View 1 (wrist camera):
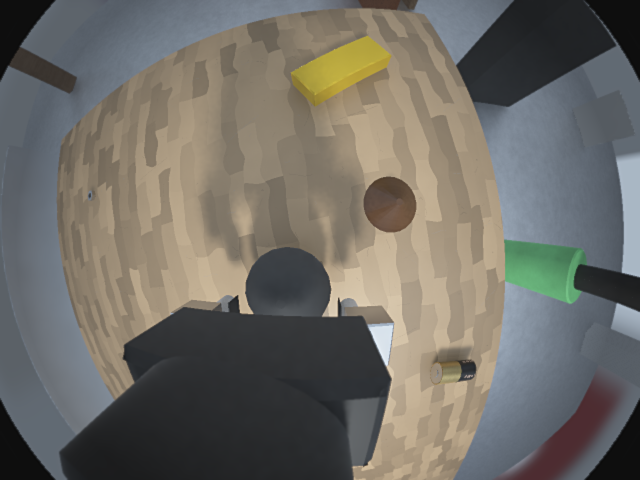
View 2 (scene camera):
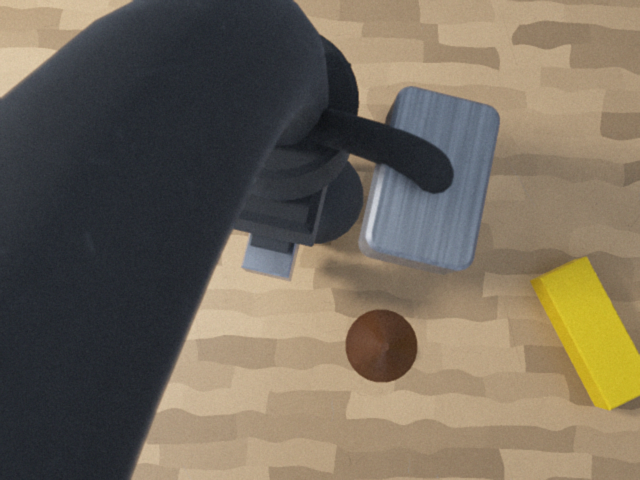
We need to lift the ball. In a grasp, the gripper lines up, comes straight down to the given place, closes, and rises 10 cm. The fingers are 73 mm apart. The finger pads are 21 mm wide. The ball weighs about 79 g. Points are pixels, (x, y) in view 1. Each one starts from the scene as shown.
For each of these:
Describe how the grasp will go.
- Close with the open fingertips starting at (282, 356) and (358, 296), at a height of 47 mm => It slips out as the fingers close.
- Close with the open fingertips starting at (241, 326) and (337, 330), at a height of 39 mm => It slips out as the fingers close.
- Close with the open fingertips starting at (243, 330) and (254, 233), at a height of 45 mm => It slips out of the fingers as they lift.
